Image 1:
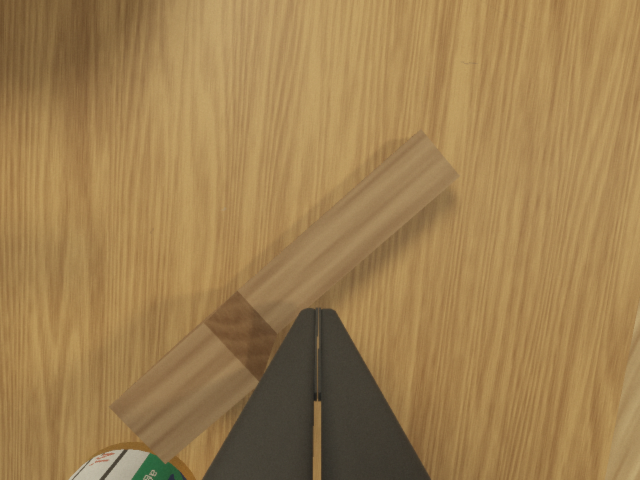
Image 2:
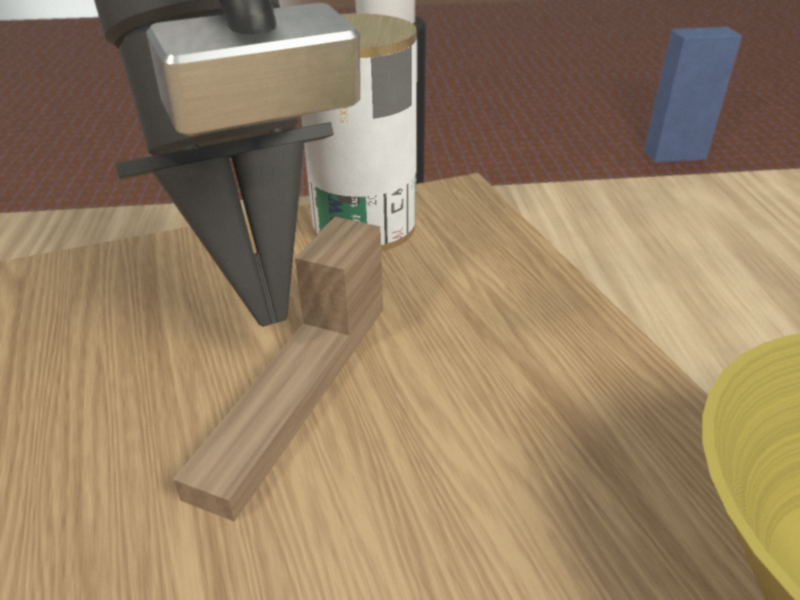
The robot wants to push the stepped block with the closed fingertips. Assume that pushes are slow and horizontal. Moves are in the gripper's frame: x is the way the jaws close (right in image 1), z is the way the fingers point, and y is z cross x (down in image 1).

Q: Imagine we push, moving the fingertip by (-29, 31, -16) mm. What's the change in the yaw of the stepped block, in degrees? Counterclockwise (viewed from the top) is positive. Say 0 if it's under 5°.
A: 0
